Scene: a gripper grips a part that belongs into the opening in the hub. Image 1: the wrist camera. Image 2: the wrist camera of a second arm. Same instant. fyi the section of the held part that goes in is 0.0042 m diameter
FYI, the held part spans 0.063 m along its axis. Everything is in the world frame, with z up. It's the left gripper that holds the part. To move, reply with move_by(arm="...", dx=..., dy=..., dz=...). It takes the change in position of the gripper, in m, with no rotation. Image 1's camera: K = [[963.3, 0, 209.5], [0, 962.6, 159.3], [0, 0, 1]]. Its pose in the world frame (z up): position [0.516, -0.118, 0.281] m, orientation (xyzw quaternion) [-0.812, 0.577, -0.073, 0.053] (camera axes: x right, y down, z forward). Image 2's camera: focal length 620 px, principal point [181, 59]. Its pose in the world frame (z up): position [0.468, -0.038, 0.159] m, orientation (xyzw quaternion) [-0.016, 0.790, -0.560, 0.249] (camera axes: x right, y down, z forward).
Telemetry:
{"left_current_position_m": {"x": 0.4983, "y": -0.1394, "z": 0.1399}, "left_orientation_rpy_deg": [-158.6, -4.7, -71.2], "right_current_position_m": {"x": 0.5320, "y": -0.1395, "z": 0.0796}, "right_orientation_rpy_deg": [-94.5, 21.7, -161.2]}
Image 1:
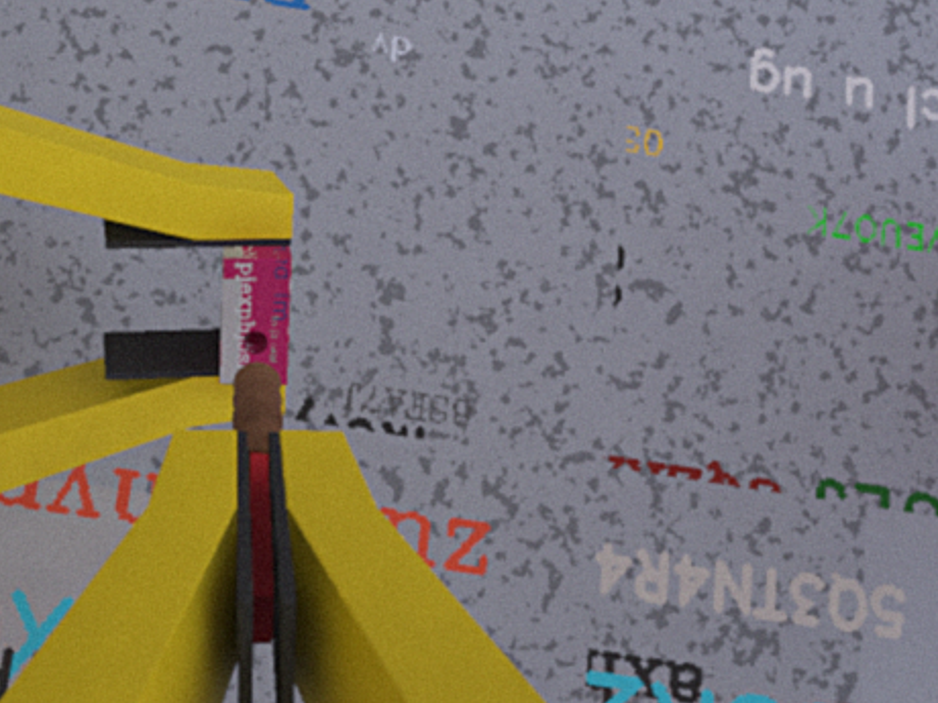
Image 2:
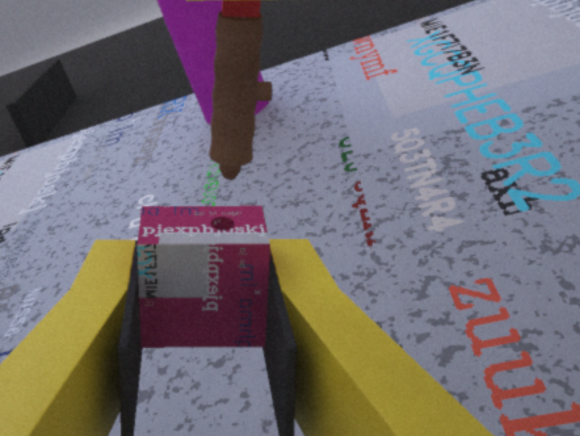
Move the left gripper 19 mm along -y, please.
move_by(arm="left", dx=0.0000, dy=-0.0190, dz=0.0000)
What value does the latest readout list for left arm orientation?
[-158.6, -4.7, -71.2]
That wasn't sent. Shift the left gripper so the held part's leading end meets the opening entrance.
move_by(arm="left", dx=0.0050, dy=0.0009, dz=-0.0095)
